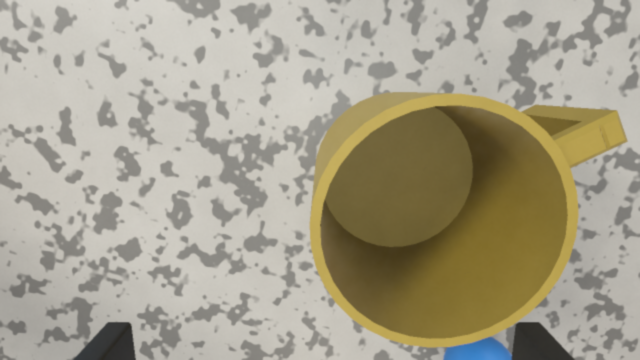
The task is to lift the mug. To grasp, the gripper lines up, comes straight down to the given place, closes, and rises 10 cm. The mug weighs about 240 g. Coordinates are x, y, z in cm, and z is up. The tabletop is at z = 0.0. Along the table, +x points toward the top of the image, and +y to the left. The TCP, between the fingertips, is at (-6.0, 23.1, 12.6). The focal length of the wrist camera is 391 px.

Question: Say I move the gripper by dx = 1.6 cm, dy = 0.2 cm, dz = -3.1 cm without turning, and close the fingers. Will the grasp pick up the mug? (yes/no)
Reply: no
